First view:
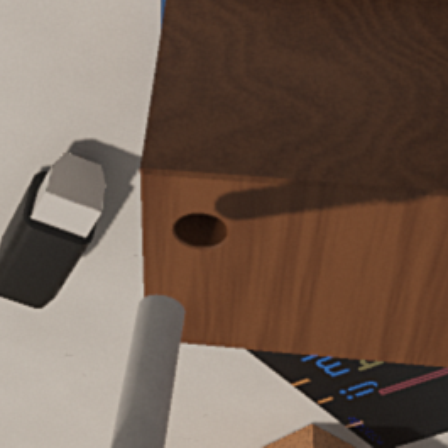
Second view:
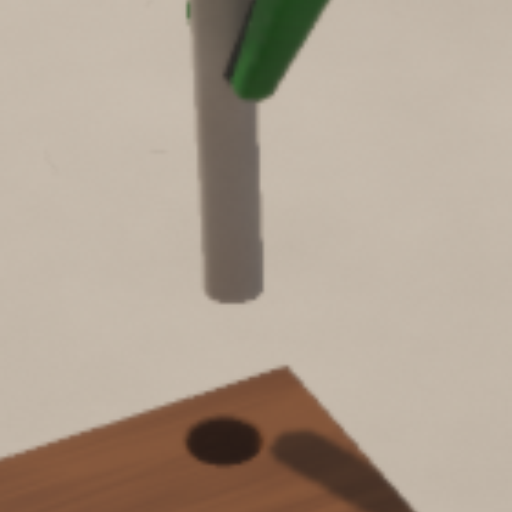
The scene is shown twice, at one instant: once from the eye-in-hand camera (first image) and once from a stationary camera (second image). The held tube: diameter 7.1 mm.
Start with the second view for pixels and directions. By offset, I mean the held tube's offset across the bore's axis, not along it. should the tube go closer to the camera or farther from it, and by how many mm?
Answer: closer to the camera, 6.2 mm
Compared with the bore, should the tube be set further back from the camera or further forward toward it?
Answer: Further forward
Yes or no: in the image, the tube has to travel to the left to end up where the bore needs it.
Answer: Yes
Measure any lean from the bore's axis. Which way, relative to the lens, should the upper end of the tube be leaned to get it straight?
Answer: Toward the lens
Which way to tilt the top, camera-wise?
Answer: Toward the camera.
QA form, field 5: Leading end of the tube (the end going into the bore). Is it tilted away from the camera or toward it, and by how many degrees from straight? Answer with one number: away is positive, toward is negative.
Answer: -3°
